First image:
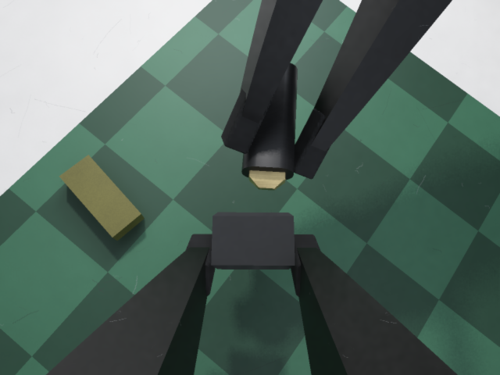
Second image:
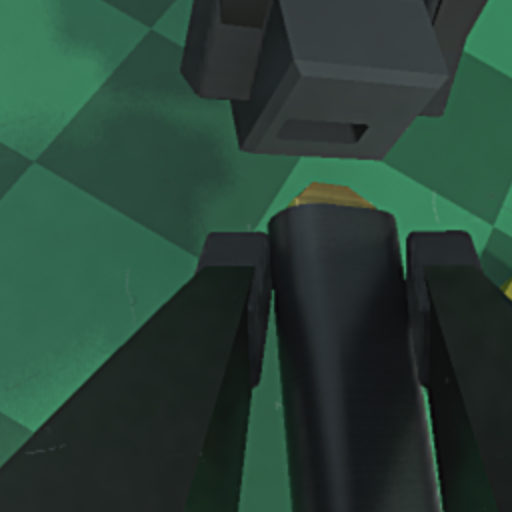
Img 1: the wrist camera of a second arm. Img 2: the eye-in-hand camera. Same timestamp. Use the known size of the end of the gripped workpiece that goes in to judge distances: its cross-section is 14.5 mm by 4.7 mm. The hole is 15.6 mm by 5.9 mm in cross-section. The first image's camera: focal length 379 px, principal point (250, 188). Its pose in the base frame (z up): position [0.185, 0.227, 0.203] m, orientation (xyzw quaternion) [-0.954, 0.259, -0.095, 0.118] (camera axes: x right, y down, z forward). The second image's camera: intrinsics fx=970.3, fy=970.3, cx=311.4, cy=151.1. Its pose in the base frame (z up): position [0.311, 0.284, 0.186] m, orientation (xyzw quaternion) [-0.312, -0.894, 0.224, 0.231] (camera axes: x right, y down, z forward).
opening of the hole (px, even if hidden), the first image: (260, 219)
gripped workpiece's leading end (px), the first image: (266, 189)
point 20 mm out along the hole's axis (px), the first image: (260, 170)
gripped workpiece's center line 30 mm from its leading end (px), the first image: (270, 122)
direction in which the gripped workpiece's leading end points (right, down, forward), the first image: [-0.08, 0.93, -0.35]
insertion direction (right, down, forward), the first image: [-0.01, 0.96, -0.26]
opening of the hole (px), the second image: (322, 131)
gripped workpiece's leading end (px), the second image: (327, 186)
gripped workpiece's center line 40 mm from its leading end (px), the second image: (358, 441)
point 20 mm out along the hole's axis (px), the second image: (348, 235)
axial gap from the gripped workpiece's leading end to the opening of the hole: 0.0119 m
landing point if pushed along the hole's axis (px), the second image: (312, 125)
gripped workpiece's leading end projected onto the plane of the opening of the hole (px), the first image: (266, 218)
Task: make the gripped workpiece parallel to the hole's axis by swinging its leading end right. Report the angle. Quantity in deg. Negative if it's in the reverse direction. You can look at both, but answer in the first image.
4
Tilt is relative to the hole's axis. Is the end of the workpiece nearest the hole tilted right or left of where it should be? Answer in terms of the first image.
left
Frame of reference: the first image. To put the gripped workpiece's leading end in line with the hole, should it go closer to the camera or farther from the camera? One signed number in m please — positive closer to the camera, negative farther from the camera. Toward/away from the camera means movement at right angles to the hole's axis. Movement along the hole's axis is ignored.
-0.0014
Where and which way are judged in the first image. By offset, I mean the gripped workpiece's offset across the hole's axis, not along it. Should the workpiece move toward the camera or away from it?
away
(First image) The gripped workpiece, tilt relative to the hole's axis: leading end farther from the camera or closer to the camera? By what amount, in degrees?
closer, 5°
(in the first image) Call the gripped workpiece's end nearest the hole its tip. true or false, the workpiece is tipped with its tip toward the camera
true
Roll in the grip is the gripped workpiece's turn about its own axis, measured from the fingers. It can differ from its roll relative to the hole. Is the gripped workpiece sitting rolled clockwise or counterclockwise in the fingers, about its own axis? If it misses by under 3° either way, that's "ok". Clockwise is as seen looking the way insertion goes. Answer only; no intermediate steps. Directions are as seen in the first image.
clockwise
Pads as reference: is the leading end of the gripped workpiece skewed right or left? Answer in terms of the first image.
right
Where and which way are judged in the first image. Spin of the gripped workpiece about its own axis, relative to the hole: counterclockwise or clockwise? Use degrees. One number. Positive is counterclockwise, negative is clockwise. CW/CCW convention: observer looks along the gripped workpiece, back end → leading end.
-2
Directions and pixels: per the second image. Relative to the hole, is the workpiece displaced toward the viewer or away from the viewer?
Toward the viewer
